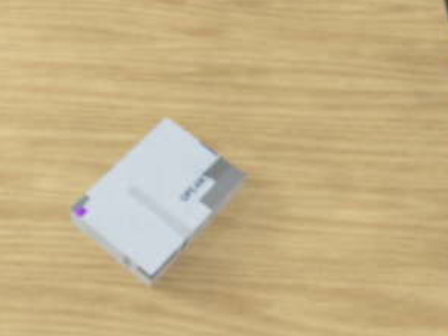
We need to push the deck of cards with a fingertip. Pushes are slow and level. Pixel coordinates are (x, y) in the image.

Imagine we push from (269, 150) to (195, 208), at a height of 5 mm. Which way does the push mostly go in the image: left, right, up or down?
left

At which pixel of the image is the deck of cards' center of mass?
(158, 198)

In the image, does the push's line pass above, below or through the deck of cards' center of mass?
Below it

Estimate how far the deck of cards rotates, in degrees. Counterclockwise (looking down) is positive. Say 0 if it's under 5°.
-18
